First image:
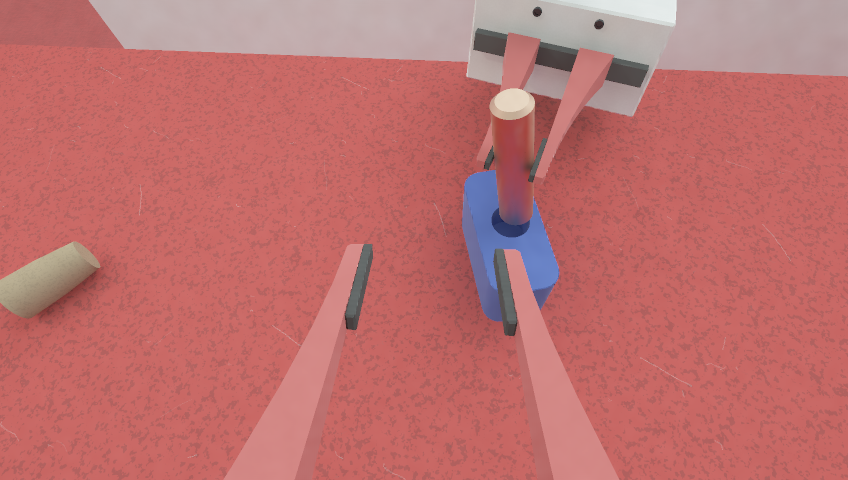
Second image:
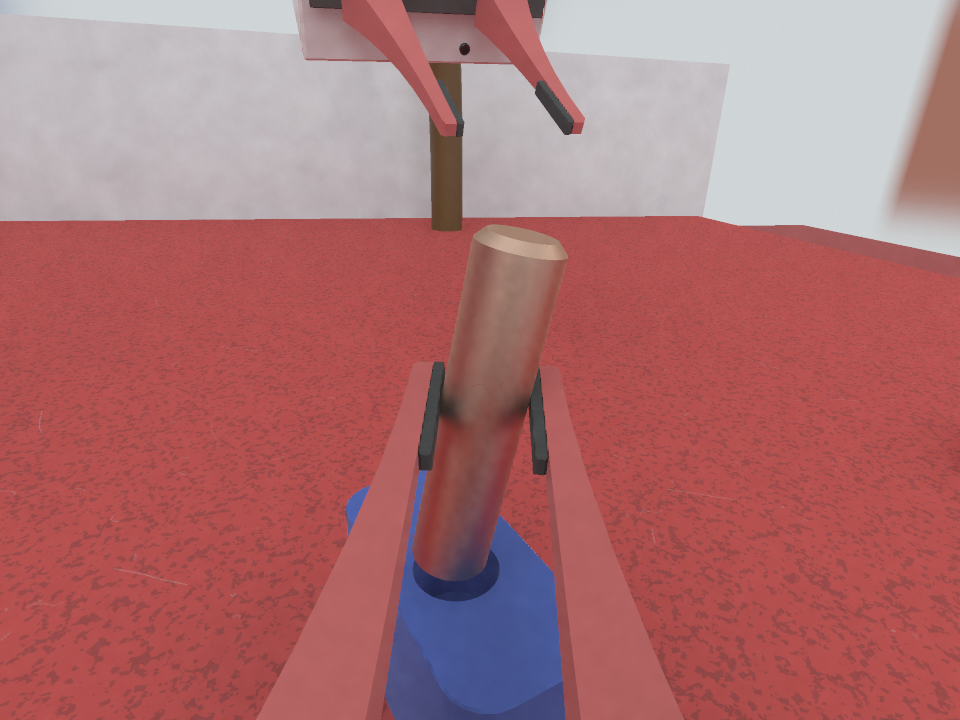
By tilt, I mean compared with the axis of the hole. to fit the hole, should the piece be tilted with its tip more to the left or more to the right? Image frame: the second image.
right
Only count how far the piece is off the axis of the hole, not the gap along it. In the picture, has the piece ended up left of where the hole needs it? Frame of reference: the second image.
Yes
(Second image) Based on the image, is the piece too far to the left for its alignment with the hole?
Yes
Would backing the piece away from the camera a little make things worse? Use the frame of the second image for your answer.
No
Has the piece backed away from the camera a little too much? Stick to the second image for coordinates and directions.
No
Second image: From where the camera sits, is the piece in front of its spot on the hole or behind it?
in front
